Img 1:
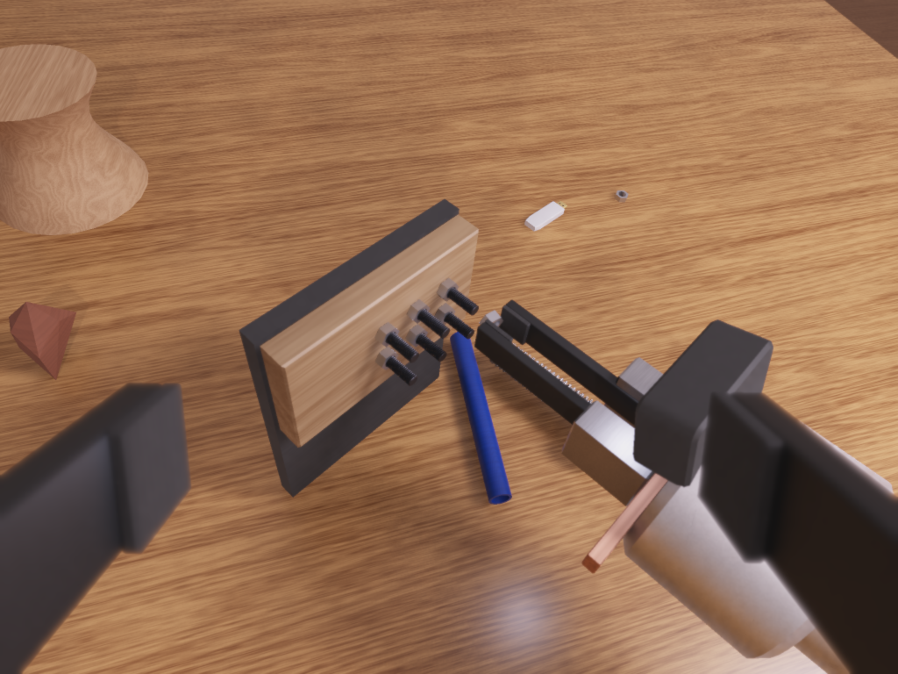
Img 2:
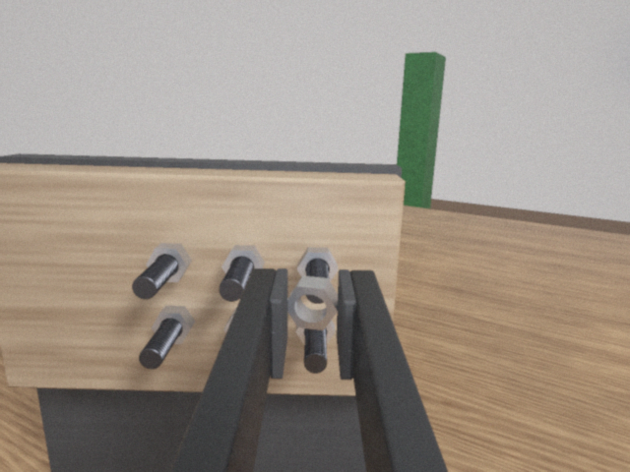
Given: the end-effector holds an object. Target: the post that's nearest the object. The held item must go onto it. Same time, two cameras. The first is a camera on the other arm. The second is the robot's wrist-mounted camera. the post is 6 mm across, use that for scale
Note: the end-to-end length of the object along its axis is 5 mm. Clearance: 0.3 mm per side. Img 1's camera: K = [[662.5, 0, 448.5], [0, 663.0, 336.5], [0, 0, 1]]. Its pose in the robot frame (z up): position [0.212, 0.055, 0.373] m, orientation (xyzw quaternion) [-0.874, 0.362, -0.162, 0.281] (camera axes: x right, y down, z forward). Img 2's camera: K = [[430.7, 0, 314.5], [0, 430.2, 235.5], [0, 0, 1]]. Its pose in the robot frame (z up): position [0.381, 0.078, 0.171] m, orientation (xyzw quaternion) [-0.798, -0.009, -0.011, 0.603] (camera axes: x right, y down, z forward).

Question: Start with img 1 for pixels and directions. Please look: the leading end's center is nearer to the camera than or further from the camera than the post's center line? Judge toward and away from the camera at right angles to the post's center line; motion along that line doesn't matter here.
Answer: nearer
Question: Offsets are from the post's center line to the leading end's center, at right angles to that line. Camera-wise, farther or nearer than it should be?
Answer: Nearer
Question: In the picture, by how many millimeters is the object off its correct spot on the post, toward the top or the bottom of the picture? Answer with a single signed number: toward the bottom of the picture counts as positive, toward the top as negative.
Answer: -1 mm
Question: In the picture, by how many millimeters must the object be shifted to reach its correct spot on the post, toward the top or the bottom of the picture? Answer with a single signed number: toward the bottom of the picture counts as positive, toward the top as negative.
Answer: +1 mm
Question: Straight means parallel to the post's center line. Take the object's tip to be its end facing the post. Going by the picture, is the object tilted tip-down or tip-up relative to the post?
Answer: tip-up
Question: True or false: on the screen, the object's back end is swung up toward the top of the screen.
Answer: False
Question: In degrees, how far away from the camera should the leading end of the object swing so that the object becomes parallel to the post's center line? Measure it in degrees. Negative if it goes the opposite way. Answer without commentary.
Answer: -2
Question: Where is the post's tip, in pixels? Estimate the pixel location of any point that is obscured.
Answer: (475, 310)
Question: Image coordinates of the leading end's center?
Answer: (487, 317)
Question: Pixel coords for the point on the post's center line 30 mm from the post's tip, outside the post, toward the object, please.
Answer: (522, 347)
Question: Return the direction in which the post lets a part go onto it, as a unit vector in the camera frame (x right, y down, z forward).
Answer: [-0.72, -0.58, 0.37]
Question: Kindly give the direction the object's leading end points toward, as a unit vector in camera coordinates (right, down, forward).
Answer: [-0.57, -0.73, 0.38]
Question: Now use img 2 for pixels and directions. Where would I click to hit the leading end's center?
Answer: (315, 296)
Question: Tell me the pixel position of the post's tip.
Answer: (317, 293)
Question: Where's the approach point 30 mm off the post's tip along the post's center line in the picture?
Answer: (318, 364)
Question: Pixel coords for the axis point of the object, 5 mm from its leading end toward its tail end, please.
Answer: (310, 308)
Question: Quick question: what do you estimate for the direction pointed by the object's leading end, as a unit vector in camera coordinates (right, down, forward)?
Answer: [0.19, -0.36, 0.91]
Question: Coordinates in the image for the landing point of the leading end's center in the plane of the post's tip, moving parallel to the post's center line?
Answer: (315, 282)
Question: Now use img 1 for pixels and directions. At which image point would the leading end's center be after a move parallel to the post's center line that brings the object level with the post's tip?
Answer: (474, 307)
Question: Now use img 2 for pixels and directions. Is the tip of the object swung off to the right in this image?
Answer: Yes.
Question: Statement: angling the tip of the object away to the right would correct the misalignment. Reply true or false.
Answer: false
